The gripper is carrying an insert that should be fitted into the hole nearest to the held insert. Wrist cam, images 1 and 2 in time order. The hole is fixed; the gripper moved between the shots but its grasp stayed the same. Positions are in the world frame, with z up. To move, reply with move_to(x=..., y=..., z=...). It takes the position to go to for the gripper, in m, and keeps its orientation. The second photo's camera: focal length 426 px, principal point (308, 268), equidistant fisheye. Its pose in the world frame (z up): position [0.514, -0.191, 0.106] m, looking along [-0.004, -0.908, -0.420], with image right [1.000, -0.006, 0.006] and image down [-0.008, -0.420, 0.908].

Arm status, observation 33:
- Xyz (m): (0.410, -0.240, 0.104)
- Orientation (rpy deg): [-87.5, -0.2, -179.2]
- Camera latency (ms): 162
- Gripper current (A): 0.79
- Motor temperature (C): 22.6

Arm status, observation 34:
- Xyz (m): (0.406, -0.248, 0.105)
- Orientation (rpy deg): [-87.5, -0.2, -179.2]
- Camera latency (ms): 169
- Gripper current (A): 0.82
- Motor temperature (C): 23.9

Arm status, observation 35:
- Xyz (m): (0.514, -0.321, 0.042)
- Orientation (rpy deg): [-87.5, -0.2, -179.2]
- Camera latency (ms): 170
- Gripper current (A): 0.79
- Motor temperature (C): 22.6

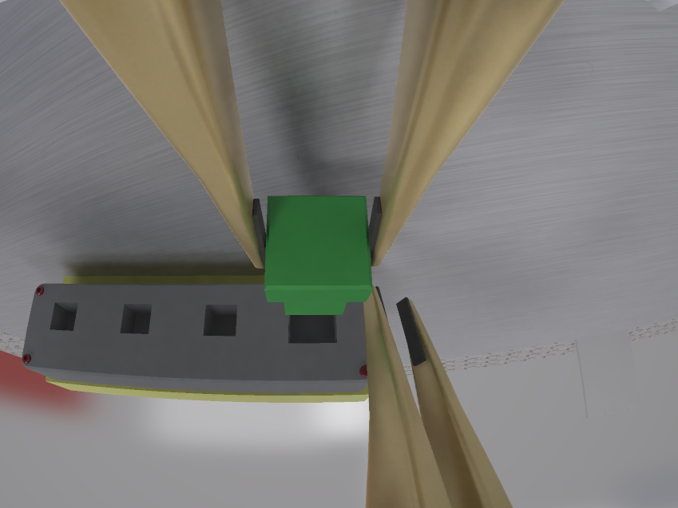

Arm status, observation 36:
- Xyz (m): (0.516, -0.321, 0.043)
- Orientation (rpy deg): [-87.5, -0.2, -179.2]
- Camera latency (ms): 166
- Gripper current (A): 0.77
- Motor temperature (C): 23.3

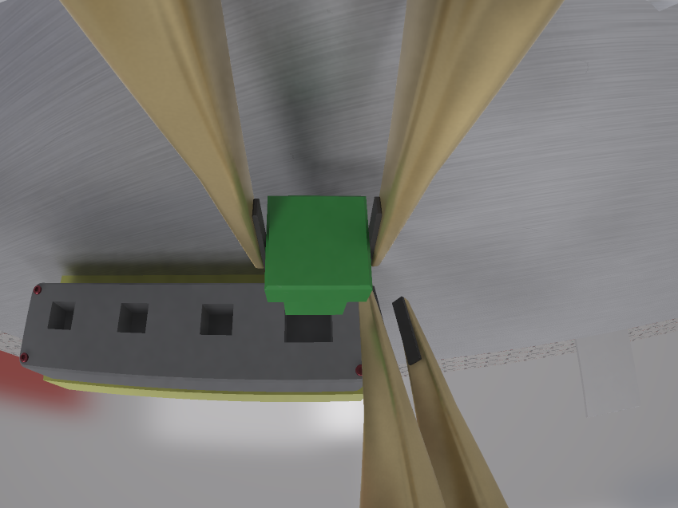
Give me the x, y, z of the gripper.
(0.516, -0.321, 0.043)
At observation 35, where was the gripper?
(0.514, -0.321, 0.042)
